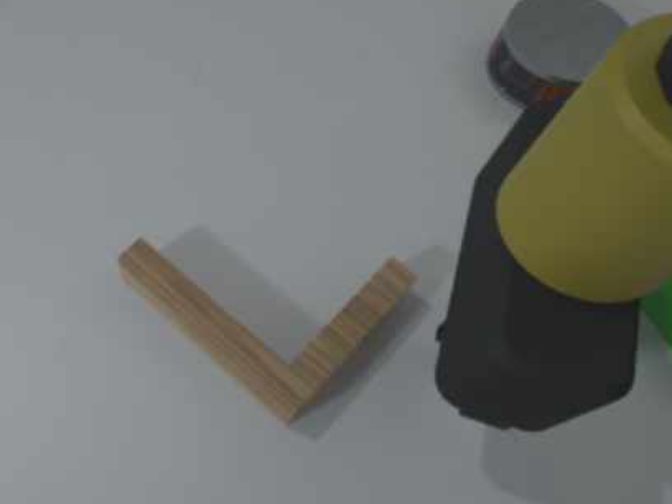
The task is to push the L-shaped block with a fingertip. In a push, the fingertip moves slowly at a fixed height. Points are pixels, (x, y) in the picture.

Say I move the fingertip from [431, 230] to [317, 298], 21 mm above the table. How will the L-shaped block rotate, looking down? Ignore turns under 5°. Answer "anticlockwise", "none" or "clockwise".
none
